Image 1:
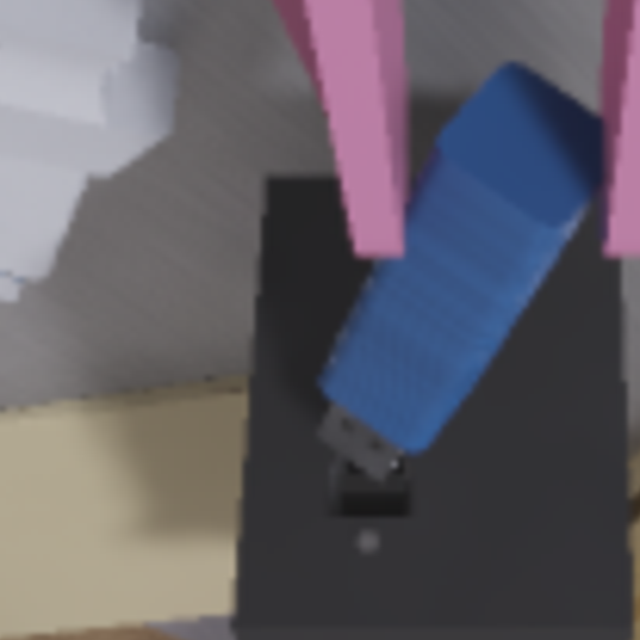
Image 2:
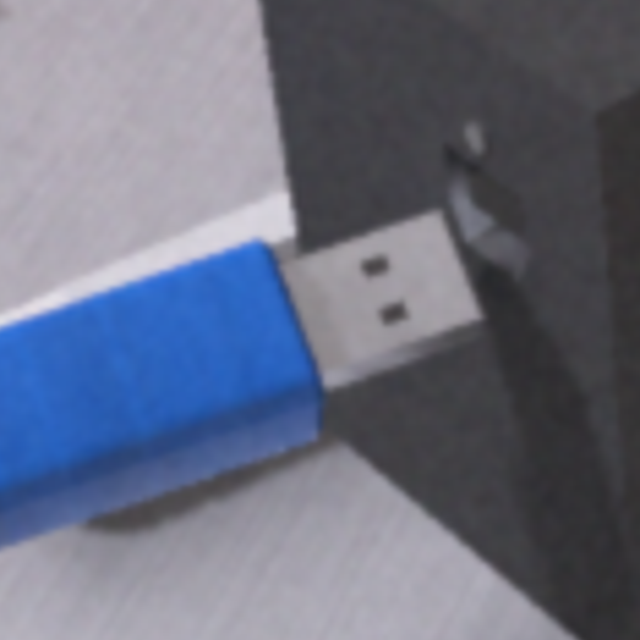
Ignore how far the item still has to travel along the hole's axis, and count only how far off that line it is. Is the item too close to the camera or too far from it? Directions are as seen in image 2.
Too far

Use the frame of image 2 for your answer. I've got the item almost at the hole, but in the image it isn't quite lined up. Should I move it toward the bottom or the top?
top

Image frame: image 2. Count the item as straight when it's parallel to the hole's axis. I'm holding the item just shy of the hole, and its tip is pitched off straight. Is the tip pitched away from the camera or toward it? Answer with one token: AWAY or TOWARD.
TOWARD

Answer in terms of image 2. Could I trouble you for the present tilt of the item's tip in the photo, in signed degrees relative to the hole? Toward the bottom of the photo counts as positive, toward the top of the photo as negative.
+11°

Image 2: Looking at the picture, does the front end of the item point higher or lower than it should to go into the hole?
lower
